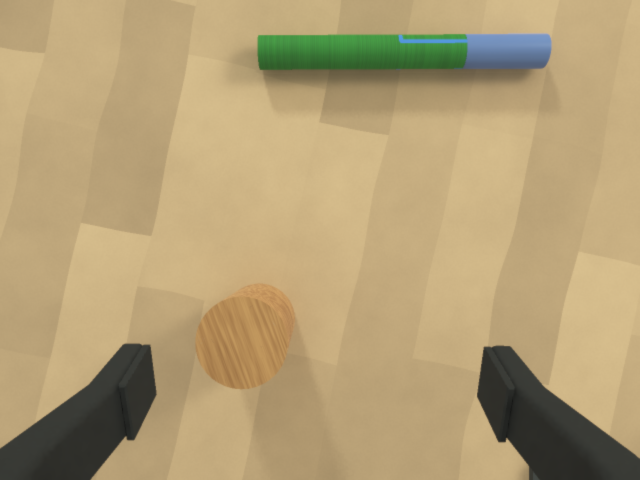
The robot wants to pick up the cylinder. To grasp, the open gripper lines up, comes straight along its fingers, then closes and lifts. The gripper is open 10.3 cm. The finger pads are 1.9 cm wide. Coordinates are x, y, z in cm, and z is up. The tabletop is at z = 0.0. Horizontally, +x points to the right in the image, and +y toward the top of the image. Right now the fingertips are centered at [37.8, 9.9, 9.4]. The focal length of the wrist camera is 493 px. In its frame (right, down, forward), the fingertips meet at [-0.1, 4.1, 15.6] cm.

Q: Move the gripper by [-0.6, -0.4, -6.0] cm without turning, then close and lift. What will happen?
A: It's held firmly, and lifts cleanly.

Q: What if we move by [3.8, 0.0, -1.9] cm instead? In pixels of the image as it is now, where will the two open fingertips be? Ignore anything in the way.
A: [279, 355] and [568, 356]

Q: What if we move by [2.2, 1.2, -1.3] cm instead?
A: [231, 325] and [531, 327]

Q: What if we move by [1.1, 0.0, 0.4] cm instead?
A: [187, 372] and [521, 374]

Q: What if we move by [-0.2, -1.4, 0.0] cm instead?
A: [149, 412] and [474, 414]

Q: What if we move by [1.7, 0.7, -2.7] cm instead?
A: [225, 330] and [502, 332]

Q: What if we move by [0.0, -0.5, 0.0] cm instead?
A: [154, 384] and [479, 386]
